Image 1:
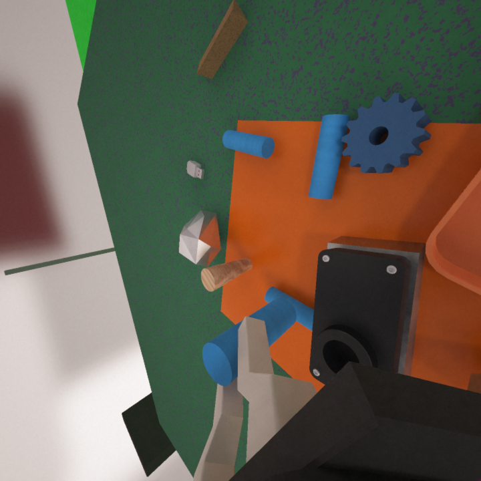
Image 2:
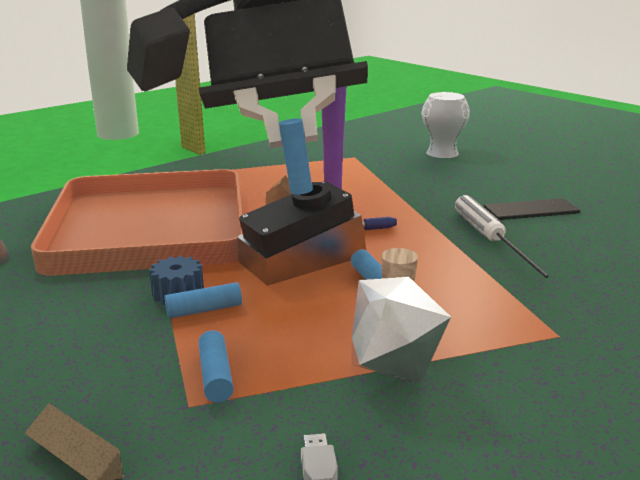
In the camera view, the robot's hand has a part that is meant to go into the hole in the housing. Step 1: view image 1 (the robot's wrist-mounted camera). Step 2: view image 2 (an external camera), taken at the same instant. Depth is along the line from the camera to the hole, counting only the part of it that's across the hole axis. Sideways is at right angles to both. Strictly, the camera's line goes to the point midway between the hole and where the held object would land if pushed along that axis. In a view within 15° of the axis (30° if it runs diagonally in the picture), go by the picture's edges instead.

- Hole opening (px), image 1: (340, 358)
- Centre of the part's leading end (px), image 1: (283, 312)
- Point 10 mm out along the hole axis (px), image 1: (332, 366)
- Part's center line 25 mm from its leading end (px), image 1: (258, 331)
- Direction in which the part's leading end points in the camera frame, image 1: [0.65, -0.13, 0.75]
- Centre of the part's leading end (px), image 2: (301, 190)
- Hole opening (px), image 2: (310, 190)
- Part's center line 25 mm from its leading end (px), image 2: (296, 159)
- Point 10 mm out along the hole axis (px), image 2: (308, 179)
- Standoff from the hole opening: 18.3 mm
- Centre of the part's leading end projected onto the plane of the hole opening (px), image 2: (305, 211)
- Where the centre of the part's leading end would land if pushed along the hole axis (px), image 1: (299, 304)
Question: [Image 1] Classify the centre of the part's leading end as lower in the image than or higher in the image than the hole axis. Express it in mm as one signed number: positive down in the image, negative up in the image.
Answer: -36.3
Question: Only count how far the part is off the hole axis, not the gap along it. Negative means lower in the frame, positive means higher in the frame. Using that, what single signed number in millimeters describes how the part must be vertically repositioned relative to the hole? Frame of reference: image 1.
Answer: -36.3 mm
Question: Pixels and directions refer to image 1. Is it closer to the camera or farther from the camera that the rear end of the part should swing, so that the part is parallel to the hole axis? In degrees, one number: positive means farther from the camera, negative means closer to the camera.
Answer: 1
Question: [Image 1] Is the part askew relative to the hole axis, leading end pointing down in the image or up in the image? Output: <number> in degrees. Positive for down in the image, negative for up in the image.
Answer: -8
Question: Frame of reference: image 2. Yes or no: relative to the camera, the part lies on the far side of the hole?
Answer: No
